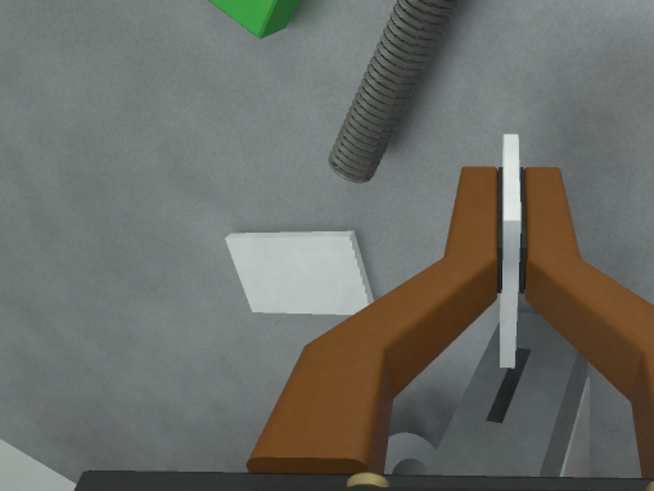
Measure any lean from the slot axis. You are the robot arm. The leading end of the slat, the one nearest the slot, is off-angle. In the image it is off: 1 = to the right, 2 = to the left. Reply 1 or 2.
2
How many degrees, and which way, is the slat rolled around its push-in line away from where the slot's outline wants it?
15.7° counterclockwise.
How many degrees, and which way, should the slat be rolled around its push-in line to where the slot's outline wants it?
15.7° clockwise.
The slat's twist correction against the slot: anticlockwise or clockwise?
The twist correction is clockwise.
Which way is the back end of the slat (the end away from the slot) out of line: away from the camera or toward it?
Toward it
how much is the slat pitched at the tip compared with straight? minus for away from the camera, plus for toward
-14.3°
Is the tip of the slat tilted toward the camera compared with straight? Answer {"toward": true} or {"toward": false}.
{"toward": false}
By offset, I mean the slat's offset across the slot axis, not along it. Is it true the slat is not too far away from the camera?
No
